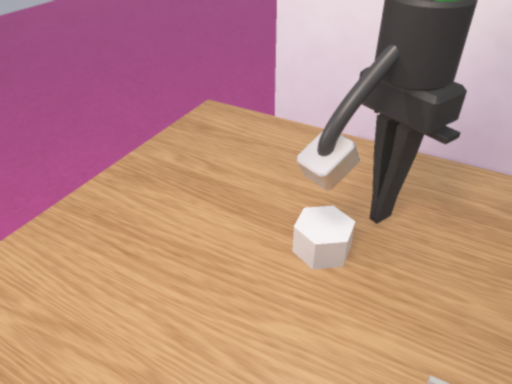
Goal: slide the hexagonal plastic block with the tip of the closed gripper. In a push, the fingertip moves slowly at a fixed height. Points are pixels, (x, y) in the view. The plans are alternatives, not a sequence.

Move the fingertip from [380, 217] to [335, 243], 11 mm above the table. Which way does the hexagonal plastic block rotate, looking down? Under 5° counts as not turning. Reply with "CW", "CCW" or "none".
CW

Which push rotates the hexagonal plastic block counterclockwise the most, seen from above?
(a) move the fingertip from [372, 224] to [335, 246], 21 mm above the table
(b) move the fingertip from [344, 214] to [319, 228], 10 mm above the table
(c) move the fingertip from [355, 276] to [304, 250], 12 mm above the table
(b)

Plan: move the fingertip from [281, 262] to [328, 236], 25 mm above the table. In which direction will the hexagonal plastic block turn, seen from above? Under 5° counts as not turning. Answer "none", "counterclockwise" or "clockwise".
counterclockwise

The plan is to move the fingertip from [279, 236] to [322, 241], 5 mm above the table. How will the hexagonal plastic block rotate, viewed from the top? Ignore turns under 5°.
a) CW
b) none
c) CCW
a

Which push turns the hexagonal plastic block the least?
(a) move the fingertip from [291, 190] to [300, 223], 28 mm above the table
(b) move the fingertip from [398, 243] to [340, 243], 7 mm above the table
(b)
